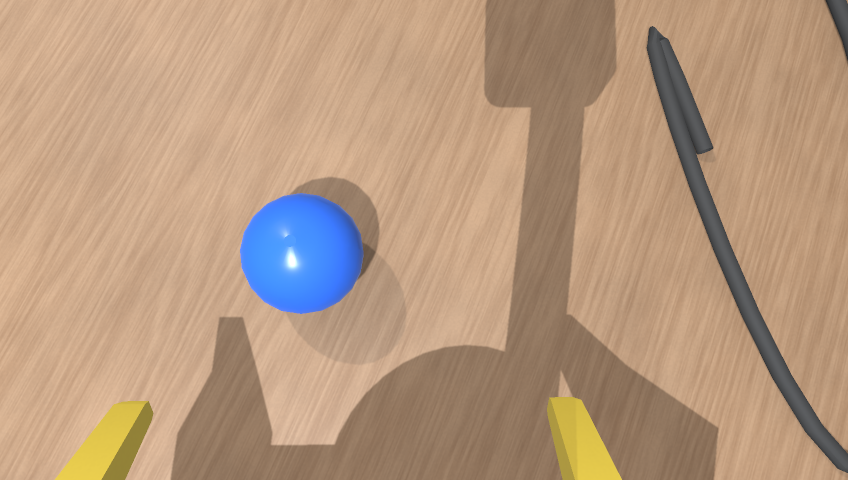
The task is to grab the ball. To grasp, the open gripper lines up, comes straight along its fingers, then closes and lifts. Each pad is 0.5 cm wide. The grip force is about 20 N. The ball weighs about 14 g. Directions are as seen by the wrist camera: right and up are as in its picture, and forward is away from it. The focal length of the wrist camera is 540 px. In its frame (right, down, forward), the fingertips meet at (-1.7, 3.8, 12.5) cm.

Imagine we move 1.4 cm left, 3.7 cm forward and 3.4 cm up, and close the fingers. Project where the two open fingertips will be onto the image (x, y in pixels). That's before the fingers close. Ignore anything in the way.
(166, 254) and (472, 253)

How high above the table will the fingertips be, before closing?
1.4 cm

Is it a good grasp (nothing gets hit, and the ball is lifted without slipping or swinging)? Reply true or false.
true

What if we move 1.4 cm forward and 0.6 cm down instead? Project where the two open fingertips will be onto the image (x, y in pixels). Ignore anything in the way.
(178, 413) and (536, 409)

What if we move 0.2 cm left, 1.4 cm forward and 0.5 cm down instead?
(171, 410) and (527, 407)

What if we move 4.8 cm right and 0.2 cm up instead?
(360, 399) and (754, 396)
